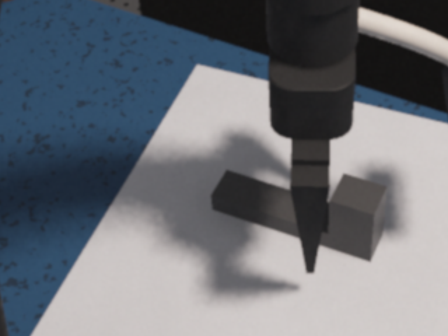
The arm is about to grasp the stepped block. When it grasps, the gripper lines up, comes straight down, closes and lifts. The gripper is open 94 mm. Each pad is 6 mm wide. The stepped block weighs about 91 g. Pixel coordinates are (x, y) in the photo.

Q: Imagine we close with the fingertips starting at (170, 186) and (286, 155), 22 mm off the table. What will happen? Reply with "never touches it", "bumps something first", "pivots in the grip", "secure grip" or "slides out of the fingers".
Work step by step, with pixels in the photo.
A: Way in: clear.
Between the pads: nothing. They close 5 mm short of it.
Answer: never touches it
